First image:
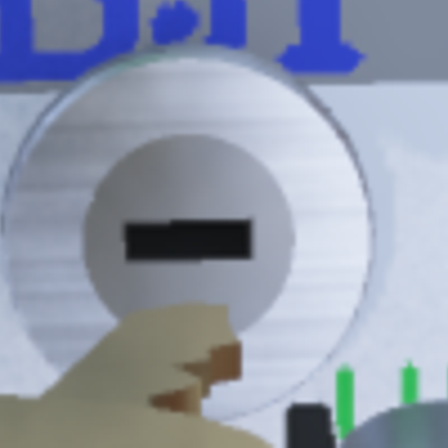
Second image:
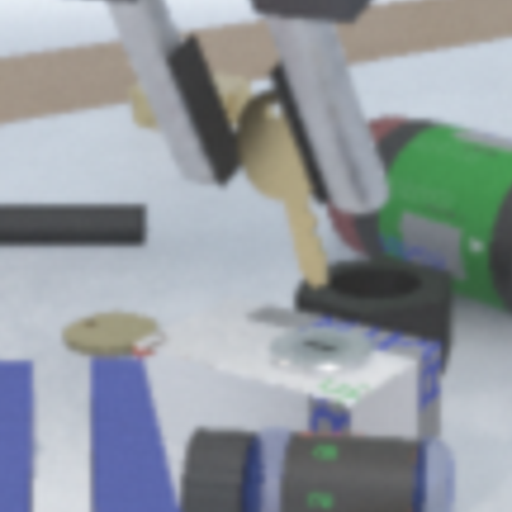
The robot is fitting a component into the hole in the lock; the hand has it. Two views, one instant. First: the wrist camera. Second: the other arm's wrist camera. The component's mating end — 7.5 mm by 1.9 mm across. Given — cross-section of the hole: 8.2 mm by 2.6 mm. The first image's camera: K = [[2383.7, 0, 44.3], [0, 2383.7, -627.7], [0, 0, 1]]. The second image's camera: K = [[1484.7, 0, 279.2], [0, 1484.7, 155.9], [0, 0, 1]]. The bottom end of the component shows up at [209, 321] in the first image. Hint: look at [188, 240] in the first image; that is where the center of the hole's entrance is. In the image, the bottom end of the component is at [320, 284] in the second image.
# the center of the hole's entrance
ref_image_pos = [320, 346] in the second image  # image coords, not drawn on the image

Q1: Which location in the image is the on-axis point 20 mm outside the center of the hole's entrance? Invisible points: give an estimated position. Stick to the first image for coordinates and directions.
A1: [217, 373]
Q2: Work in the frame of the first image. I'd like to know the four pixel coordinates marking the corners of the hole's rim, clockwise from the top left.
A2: [123, 221], [252, 218], [253, 259], [124, 262]
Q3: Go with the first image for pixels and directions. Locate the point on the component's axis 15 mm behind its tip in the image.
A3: [132, 401]
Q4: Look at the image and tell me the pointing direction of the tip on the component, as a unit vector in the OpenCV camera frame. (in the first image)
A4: [0.33, 0.10, 0.94]
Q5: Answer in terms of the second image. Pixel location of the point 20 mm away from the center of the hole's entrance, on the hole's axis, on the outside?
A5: [318, 261]
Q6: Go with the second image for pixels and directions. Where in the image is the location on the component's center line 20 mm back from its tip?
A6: [298, 197]
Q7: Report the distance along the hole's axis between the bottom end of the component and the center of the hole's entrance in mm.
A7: 14.4 mm
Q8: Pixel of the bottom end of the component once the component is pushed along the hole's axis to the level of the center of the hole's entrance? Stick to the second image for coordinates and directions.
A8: [321, 345]
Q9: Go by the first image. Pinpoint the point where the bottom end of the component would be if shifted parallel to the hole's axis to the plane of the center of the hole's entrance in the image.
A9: [188, 230]
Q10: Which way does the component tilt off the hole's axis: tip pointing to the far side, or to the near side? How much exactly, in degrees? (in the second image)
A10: 17° to the near side
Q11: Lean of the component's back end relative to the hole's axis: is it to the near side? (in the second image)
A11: no
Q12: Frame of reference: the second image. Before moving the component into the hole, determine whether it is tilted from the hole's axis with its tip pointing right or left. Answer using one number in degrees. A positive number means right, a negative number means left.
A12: 13
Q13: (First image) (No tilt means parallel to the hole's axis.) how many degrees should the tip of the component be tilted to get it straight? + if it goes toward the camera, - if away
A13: +10°
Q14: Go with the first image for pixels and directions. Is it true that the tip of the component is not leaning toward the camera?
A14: Yes
